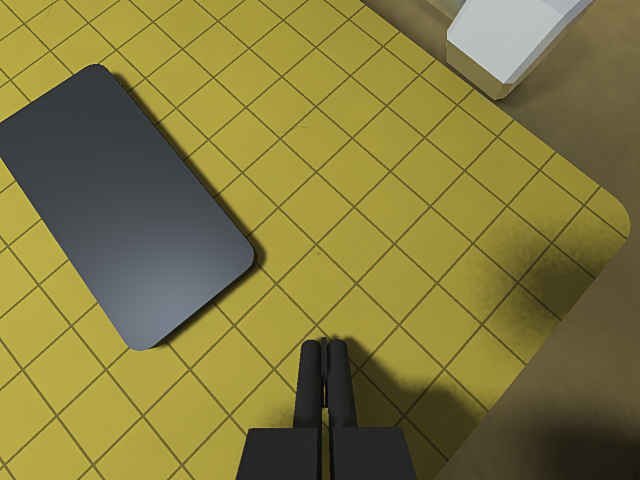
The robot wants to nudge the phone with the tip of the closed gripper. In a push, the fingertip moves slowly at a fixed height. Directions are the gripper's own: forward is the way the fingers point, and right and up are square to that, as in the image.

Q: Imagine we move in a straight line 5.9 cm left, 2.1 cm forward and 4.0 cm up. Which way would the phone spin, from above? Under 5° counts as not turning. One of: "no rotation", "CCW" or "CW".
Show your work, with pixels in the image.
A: The push goes from (324, 354) to (195, 253).
In the image, it goes mostly left.
The center of mass is at (121, 195).
The push's line passes through the center of mass.
Pushing left, through the center of mass, slides it with almost no turn.
Answer: no rotation

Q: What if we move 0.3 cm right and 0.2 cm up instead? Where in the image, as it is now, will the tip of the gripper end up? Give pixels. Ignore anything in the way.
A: (330, 350)

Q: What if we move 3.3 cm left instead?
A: (249, 354)
